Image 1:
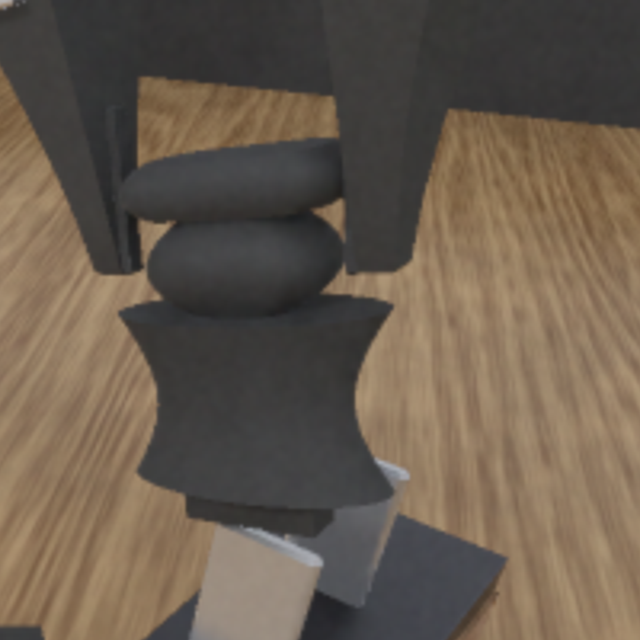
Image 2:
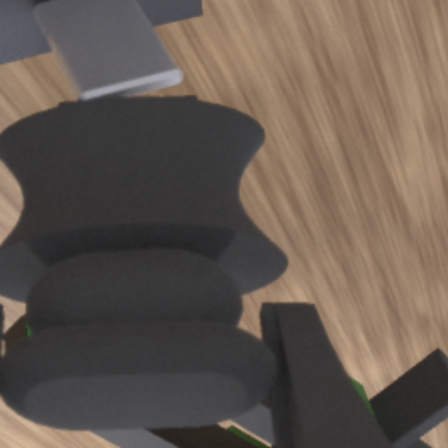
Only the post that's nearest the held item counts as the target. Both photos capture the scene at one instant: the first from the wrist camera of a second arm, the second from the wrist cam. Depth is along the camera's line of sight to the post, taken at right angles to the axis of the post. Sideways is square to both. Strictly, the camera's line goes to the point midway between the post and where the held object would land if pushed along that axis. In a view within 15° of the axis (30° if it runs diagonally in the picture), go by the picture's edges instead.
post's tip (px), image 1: [269, 537]
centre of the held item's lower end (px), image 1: [258, 519]
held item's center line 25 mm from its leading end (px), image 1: [250, 399]
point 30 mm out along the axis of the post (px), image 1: [305, 404]
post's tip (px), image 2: [132, 90]
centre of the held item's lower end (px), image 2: [128, 114]
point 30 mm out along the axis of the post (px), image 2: [185, 185]
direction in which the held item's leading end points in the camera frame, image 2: [0.01, -0.79, 0.61]
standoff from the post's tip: 4.2 mm
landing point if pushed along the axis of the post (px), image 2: [122, 102]
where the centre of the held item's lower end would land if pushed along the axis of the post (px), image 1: [253, 536]
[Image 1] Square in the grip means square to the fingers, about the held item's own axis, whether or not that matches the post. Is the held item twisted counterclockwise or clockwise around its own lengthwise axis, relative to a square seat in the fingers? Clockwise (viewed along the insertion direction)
counterclockwise
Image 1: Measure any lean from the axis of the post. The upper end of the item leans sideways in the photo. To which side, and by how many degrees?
Left, 16°
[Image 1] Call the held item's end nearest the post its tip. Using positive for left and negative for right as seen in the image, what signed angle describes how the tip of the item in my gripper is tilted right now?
-16°
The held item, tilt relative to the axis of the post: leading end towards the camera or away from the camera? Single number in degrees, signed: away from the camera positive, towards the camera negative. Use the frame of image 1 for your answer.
-7
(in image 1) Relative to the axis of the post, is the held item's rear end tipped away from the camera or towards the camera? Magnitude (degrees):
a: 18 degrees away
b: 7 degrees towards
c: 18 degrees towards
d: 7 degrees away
d
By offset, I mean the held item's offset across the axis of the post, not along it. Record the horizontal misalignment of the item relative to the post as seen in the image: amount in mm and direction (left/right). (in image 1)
3.0 mm left
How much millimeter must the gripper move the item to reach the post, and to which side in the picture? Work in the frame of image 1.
3.0 mm to the right
